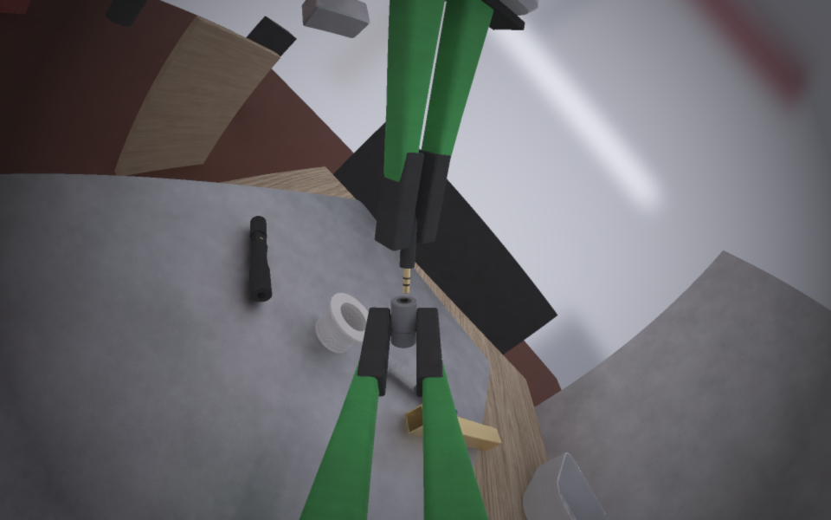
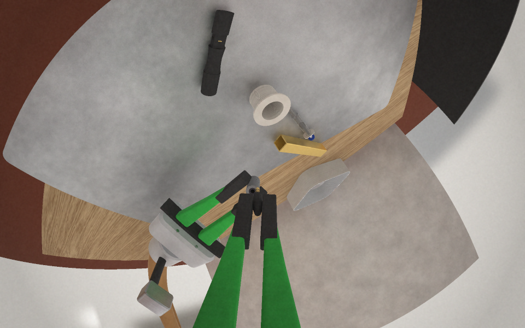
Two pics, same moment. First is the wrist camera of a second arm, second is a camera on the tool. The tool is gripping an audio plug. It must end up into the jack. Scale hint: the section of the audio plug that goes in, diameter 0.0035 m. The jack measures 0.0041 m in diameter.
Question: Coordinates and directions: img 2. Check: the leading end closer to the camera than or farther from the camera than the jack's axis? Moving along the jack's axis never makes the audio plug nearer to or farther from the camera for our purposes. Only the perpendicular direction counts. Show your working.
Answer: Img 2: leading end at (257, 188), jack at (252, 191)
Img 1: leading end at (405, 292), jack at (404, 300)
Let g be the gap along the axis, d the offset away from img 2's camera, and s the offset to the right in img 2
s ≈ 4.4 mm
In img 2 it looks -3.1 mm out along the axis: 0.46 g + 0.89 d - 0.02 s = -3.1
In img 1 it looks 4.0 mm out along the axis: 0.91 g - 0.31 d + 0.26 s = 4.0
Solving: g = 1.7 mm, d = -4.3 mm
So: closer
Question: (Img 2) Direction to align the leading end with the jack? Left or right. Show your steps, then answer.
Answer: Leading end at (257, 188), jack at (252, 191)
Gap along the axis ≈ 1.7 mm
Pushed straight in, it lands at (257, 187)
Its miss has a component of 4.6 px right
Scale that way ≈ 1.04 px/mm
Offset = 4.6 / 1.04 = 4.4 mm
So: left
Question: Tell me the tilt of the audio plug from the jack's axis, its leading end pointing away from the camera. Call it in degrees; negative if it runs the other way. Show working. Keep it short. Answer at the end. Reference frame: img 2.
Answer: Leading end at (257, 188)
30 mm back along its center line: (257, 204)
If it were straight, that would be at (256, 205)
The difference has a component of 0.3 px closer to the camera
At about 1.05 px/mm, that's 0.3 / 1.05 = 0.3 mm
Its back end leans asin(0.3 / 30) = 1° that way, so its leading end points farther from the camera
So: 1
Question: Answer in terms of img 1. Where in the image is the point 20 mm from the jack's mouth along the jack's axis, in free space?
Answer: (405, 261)
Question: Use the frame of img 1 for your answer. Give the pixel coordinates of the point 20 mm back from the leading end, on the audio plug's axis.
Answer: (407, 254)
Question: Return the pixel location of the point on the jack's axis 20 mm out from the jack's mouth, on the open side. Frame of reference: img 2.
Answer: (251, 201)
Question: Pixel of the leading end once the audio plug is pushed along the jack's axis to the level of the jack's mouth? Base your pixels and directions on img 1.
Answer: (405, 295)
